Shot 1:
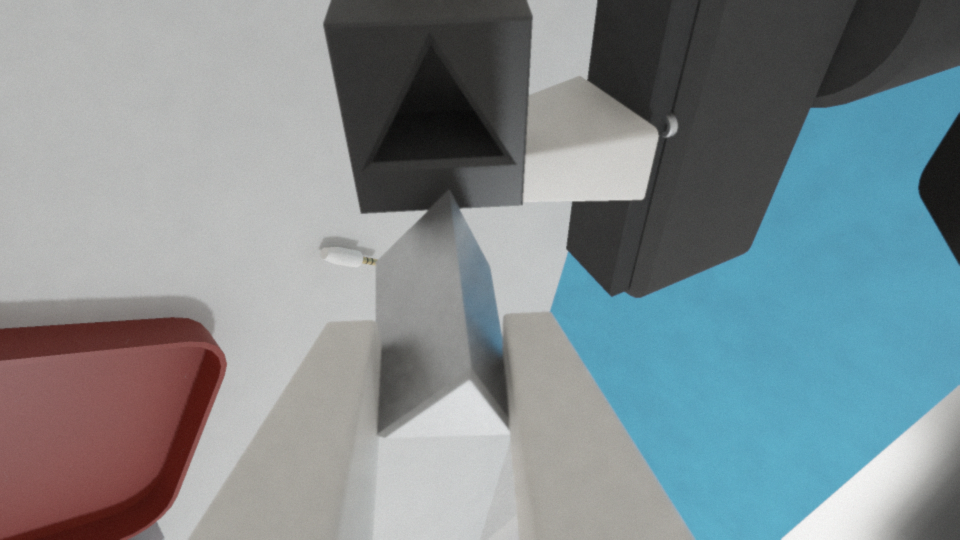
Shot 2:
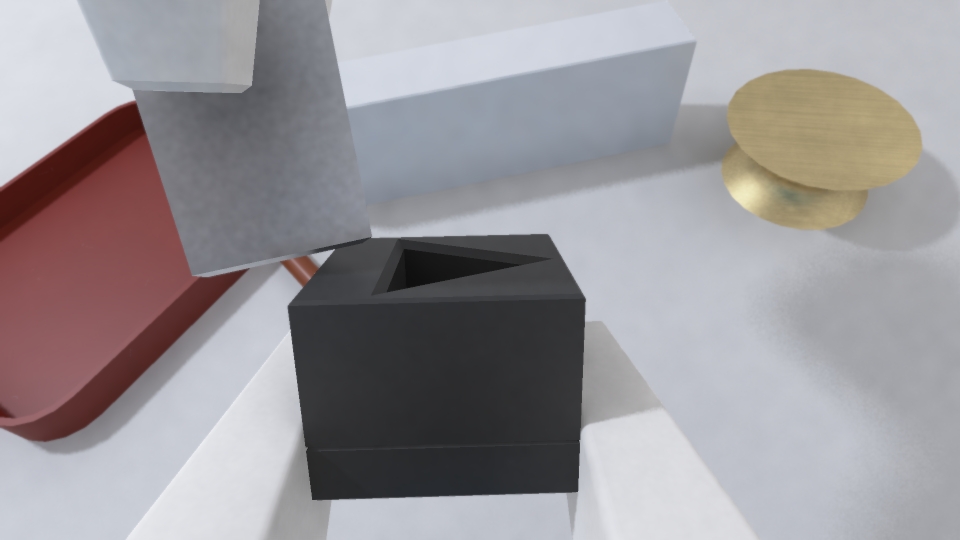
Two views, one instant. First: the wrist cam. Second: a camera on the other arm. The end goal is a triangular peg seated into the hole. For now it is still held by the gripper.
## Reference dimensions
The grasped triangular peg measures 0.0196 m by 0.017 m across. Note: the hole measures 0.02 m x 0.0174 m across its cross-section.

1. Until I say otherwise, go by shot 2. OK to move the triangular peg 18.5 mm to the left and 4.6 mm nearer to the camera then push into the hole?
Not yet. That move goes the wrong way. Tilt the triangular peg's back end 6.6 deg to the right, pivoting on its tip. Twist it 11.1 deg anticlockwise, as seen from its back end. Move the triangular peg 18.5 mm to the right and 4.6 mm nearer to the camera. Then guide it straight in.
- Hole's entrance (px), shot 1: (436, 128)
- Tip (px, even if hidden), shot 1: (438, 238)
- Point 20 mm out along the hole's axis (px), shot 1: (439, 216)
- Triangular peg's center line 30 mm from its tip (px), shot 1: (454, 406)
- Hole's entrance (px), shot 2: (442, 261)
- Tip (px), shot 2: (285, 248)
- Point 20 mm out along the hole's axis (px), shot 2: (435, 88)
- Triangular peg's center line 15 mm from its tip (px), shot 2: (253, 123)
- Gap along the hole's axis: 1.8 mm
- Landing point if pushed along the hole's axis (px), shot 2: (287, 262)
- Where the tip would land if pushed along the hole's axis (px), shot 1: (438, 231)
